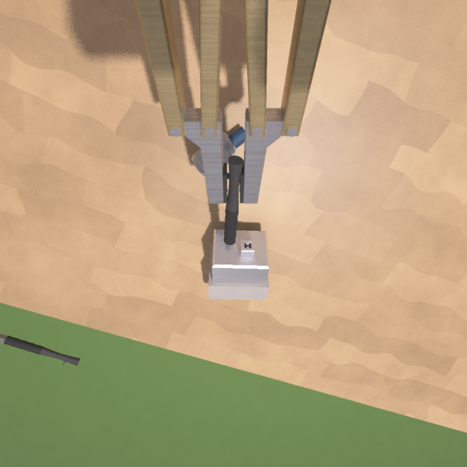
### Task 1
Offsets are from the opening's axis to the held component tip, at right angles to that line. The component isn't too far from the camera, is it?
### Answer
No, it isn't.

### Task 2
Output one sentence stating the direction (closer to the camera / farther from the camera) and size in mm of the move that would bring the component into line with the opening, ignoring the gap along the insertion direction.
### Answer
Move it 8 mm farther from the camera.

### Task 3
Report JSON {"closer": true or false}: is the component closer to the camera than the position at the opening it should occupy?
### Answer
{"closer": true}

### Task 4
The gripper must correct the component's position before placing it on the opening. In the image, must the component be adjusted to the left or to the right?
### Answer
To the right

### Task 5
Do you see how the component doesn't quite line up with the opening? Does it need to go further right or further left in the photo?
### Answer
It needs to go further right.

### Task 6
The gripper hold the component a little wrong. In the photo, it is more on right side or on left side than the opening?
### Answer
Left side
